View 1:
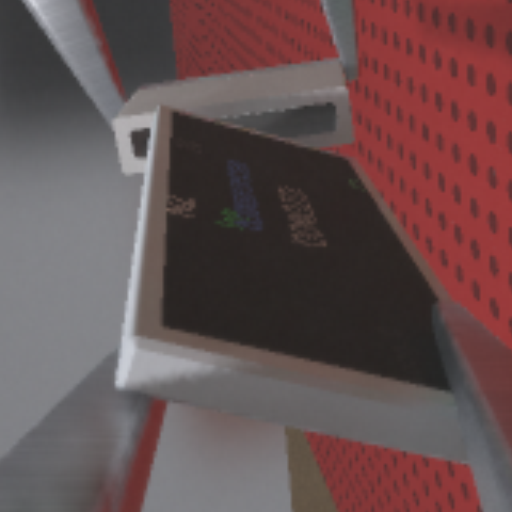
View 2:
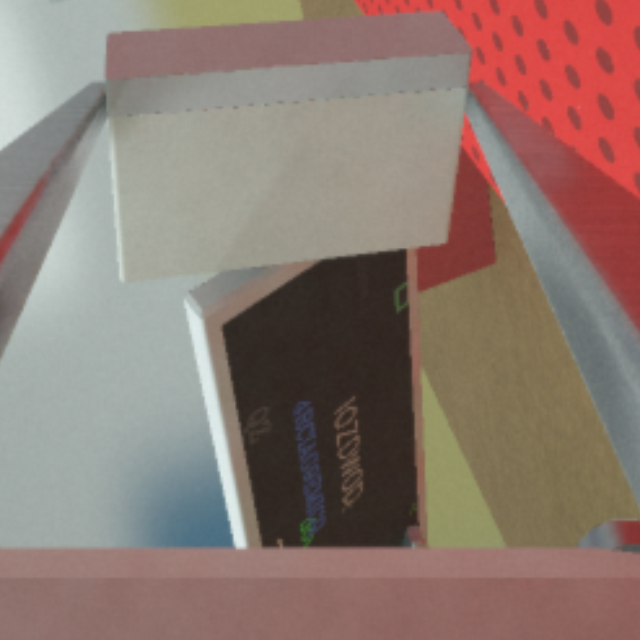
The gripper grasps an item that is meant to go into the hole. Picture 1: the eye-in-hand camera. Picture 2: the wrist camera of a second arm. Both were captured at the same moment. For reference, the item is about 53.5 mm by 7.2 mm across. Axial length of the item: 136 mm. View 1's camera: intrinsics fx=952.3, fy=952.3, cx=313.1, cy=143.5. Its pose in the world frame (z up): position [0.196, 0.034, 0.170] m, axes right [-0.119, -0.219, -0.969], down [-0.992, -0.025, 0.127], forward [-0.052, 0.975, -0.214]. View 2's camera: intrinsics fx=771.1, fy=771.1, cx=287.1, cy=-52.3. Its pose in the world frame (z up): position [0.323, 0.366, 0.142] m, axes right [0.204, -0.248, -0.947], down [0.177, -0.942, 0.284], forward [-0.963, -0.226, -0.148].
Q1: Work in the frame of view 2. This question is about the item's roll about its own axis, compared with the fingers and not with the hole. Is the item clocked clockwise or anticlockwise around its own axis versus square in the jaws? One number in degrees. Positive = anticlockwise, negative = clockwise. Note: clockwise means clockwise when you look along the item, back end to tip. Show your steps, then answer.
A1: Across its tip, its midline runs from (195, 300) to (400, 172)
Square in the fingers, that would run from (180, 271) to (422, 194)
So it's rolled about 18° clockwise
Answer: -18
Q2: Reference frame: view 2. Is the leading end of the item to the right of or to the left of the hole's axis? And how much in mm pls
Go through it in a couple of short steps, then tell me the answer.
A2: Tip at (306, 231), hole at (283, 232)
Gap along the axis ≈ 3.5 mm
Pushed straight in, it lands at (306, 217)
Its miss has a component of 22.8 px to the right
Scale that way ≈ 5.12 px/mm
Offset = 22.8 / 5.12 = 4.5 mm
Answer: 4.5 mm right
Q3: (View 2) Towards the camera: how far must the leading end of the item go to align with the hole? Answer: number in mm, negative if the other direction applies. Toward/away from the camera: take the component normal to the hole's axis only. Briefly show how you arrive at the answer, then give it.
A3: View 2: tip at (306, 231), hole at (283, 232)
View 1: tip at (255, 143), hole at (234, 130)
Let g be the gap along the axis, d the offset away from view 2's camera, and s the offset to the right in view 2
s ≈ 4.5 mm
In view 2 it looks -0.4 mm out along the axis: 0.73 g - 0.68 d + 0.01 s = -0.4
In view 1 it looks 1.7 mm out along the axis: 0.26 g + 0.77 d - 0.58 s = 1.7
Solving: g = 3.5 mm, d = 4.4 mm
Answer: 4.4
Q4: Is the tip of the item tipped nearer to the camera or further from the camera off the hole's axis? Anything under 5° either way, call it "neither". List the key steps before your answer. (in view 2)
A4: Tip at (306, 231)
50 mm back along its center line: (325, 400)
If it were straight, that would be at (298, 405)
The difference has a component of 5.1 px further from the camera
At about 4.12 px/mm, that's 5.1 / 4.12 = 1.2 mm
Its back end leans asin(1.2 / 50) = 1° that way, so its tip points nearer to the camera
Answer: neither
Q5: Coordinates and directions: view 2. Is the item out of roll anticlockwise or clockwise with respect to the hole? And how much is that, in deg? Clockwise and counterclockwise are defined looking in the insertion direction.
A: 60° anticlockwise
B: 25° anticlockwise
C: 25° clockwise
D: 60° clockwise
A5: C
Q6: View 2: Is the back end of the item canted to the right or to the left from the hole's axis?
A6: right
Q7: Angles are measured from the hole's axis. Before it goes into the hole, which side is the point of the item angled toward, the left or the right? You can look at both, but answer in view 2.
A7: It's angled toward the left.
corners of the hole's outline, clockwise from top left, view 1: (128, 130), (334, 101), (338, 131), (134, 159)
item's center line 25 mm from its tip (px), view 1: (263, 169)
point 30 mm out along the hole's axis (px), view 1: (224, 163)
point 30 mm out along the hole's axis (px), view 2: (280, 345)
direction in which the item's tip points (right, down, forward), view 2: [-0.10, -0.91, -0.40]
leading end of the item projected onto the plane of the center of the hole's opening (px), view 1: (256, 140)
